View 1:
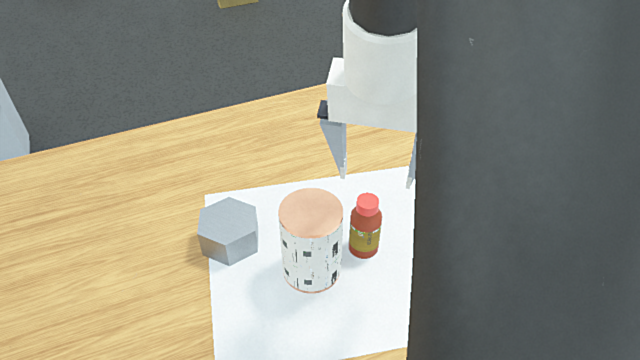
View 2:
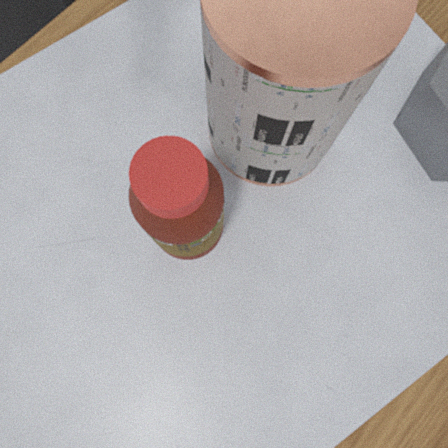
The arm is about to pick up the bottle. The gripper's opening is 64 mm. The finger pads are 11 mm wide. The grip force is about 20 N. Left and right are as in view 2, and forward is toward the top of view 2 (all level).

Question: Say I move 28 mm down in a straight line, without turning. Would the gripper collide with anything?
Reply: No.
